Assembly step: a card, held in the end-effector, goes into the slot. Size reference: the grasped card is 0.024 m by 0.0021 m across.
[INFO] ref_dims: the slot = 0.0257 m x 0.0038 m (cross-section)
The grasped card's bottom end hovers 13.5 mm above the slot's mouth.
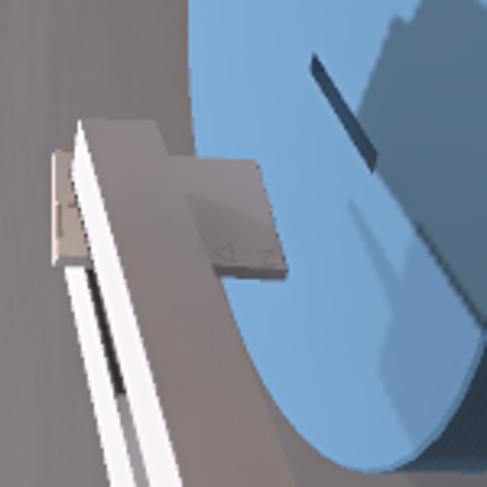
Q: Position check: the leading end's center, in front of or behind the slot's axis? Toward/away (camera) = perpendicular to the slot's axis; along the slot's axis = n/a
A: In front
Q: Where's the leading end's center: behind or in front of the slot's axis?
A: In front
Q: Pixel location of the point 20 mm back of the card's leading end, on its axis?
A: (134, 208)
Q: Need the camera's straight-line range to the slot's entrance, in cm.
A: 18.4 cm
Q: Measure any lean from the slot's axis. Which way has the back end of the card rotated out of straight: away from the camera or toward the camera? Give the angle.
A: Away from the camera, 9°
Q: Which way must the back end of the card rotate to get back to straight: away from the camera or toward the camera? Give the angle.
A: Toward the camera, 9°
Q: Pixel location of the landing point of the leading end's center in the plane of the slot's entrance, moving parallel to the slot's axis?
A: (360, 218)
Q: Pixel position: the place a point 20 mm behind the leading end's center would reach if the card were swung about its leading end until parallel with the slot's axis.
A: (138, 214)
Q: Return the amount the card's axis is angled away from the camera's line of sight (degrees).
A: 78 degrees
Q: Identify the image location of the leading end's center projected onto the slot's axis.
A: (256, 107)
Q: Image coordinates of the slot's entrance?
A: (341, 109)
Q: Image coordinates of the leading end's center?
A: (271, 216)
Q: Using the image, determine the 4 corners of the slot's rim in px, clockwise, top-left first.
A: (313, 51), (378, 154), (372, 175), (309, 70)
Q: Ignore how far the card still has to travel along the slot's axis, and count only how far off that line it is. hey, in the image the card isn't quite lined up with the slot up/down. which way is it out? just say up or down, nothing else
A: down
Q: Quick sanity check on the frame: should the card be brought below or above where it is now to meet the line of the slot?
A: Above
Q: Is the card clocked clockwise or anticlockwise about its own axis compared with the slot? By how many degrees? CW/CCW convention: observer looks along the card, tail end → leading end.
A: Anticlockwise, 3 degrees
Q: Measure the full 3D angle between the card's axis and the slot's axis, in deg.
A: 9 degrees
